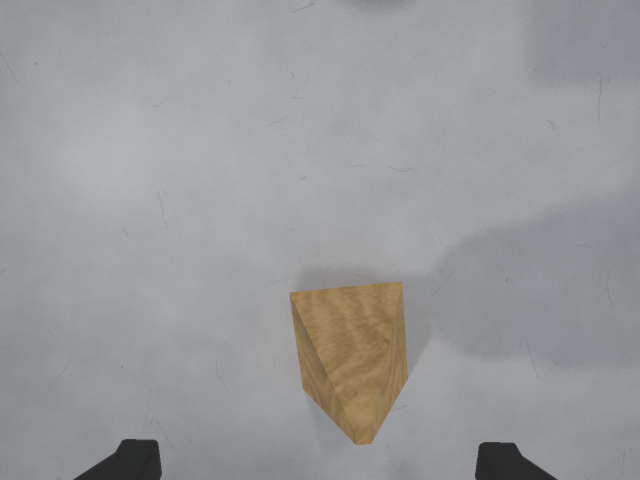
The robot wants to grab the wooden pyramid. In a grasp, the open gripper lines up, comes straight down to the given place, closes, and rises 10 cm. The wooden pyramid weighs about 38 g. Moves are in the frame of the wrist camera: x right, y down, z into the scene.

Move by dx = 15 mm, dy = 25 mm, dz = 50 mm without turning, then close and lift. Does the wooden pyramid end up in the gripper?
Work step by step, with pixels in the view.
Open fingertips: [245, 461] and [469, 462]
Their height above the table: 47 mm
Way in: clear.
Between the pads: nothing. They close 12 mm to the side of it.
Answer: No.
